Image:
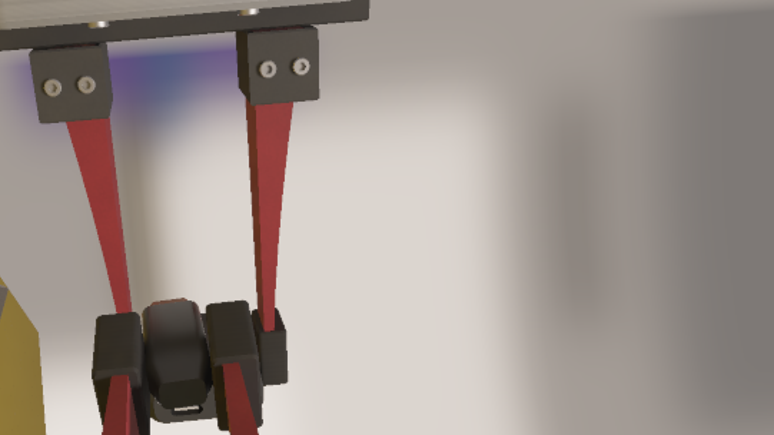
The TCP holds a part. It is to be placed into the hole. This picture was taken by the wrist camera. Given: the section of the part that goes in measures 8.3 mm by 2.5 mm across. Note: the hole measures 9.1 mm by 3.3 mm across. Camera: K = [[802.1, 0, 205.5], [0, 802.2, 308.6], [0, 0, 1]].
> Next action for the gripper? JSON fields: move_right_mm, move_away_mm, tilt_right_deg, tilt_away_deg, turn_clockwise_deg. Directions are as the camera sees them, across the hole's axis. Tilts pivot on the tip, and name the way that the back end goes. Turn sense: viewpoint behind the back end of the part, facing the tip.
{"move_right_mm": 1.9, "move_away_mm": 51.5, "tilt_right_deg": -2, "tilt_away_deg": 5, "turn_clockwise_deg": 2}
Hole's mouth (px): [186, 410]
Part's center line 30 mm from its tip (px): [180, 376]
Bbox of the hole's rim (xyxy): [170, 404, 202, 416]
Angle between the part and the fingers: 8.9°
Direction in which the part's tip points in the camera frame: [-0.11, -0.44, 0.89]
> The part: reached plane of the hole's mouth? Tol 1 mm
No
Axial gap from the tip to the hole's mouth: 27.8 mm
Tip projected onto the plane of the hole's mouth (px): [164, 246]
